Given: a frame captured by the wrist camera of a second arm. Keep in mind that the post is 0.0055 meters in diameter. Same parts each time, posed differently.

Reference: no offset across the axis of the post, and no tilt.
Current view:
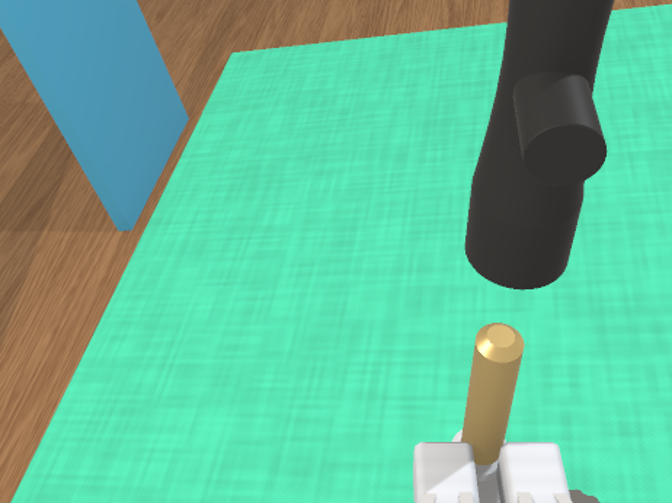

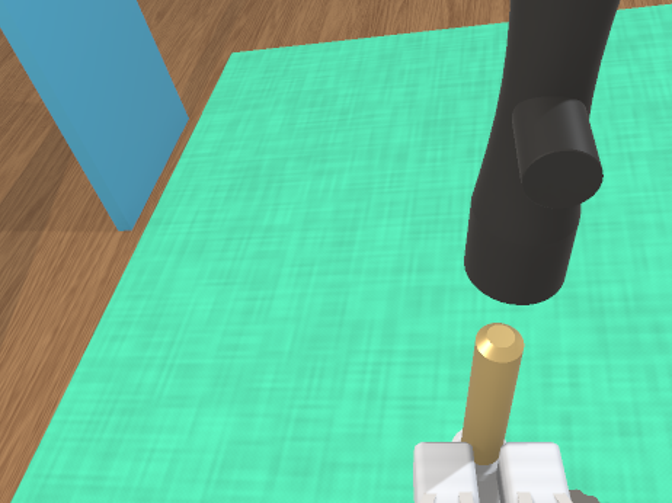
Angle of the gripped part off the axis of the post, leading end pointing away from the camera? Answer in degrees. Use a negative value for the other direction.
0
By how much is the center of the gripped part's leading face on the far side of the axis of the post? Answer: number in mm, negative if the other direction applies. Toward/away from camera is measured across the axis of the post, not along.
0
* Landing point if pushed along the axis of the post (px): x=501, y=336
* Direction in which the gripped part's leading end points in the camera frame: [0.00, 0.76, 0.65]
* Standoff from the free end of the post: 12 mm

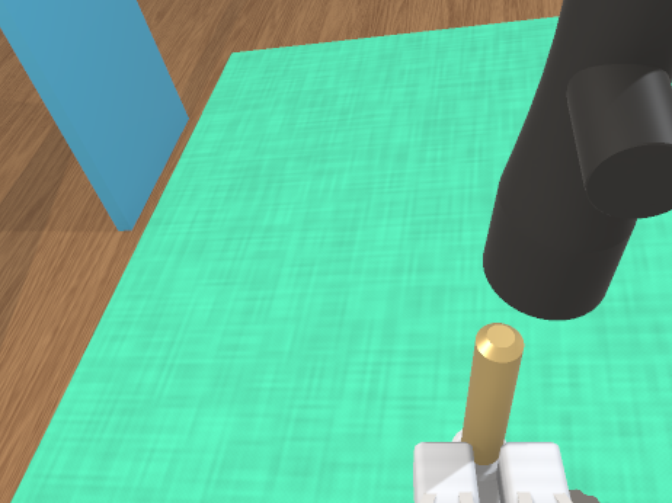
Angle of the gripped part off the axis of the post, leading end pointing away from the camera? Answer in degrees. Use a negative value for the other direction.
4
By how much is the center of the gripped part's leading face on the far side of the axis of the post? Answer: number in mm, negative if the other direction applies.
-10
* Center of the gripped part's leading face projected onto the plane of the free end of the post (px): x=511, y=420
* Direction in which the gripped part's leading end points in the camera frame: [-0.03, 0.71, 0.70]
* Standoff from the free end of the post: 24 mm

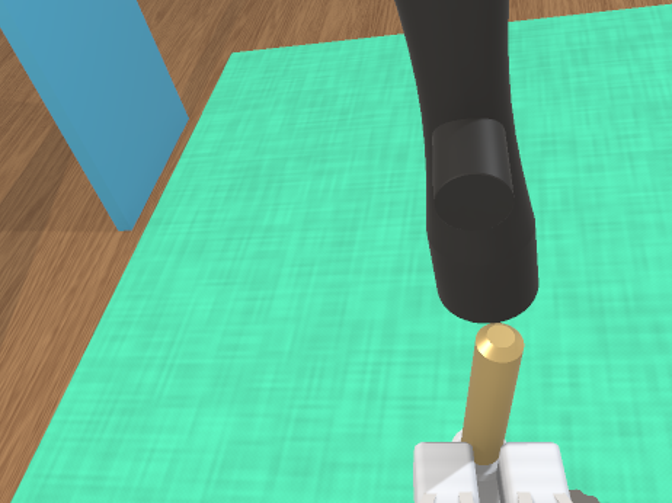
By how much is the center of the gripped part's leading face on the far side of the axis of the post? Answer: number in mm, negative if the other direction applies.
-2
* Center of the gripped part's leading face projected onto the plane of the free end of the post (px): x=478, y=346
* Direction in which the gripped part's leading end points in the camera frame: [0.18, 0.76, 0.62]
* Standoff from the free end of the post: 11 mm

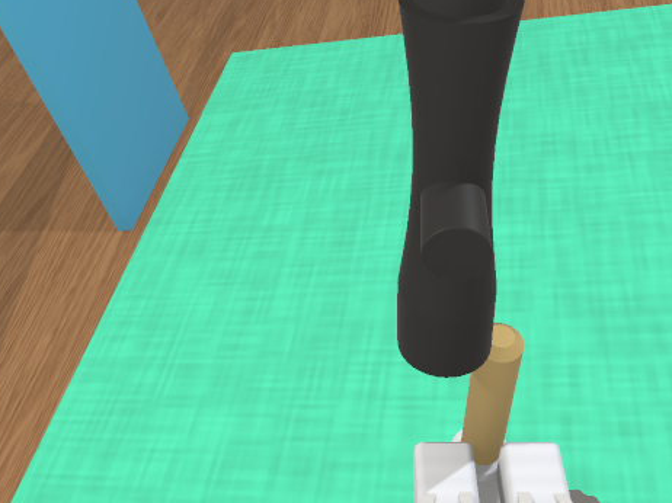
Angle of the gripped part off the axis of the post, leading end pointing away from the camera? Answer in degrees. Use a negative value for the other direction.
-7
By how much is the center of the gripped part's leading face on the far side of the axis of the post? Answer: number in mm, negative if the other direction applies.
-3
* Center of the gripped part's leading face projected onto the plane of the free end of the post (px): x=443, y=346
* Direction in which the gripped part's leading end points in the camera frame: [0.02, 0.84, 0.54]
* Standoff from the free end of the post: 1 mm

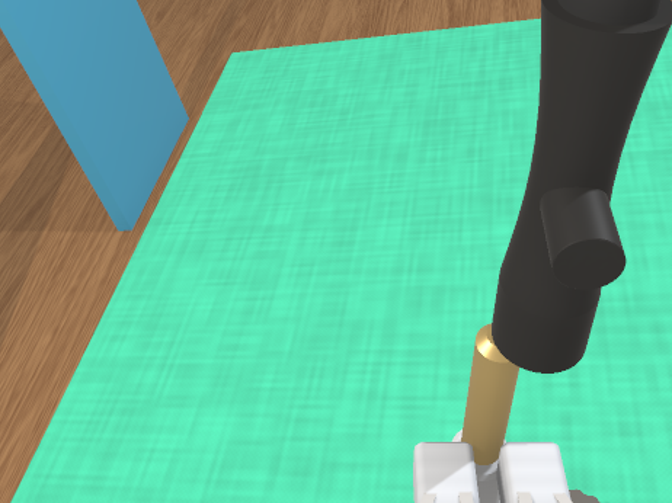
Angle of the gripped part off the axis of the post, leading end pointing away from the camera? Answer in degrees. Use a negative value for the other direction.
-3
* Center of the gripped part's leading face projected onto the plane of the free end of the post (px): x=536, y=344
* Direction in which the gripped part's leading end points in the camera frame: [0.00, 0.80, 0.60]
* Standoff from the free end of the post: 2 mm

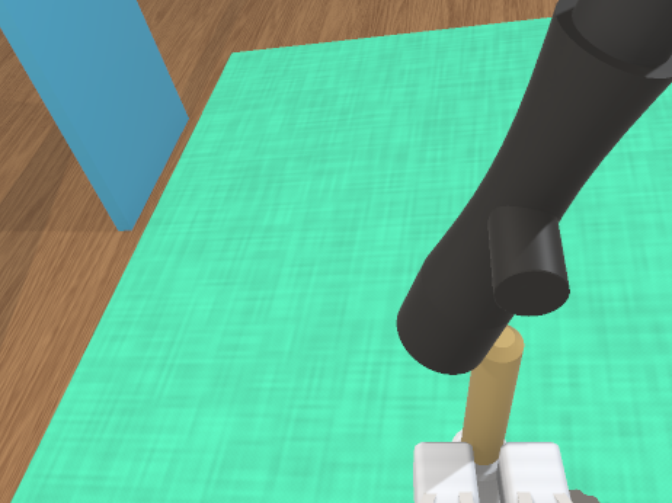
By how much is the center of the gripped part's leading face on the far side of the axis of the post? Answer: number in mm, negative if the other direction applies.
-3
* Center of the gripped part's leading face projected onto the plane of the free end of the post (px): x=439, y=350
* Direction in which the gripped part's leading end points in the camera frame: [-0.27, 0.70, 0.66]
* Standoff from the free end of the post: 3 mm

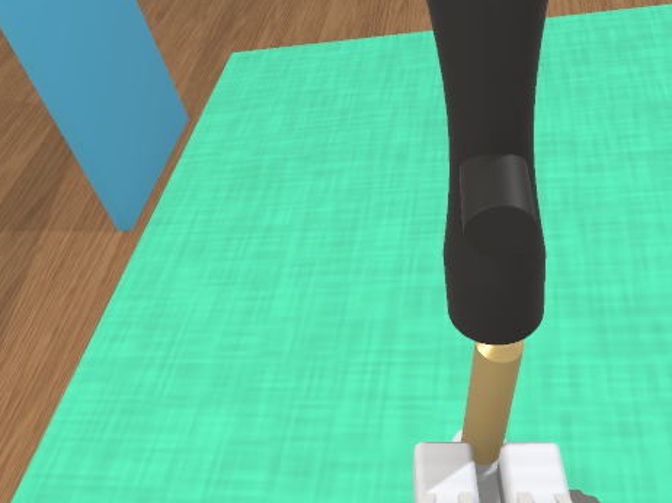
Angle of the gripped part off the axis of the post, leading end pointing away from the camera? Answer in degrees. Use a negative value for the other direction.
0
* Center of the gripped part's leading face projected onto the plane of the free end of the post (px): x=490, y=335
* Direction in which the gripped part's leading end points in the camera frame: [0.12, 0.78, 0.61]
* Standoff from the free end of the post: 5 mm
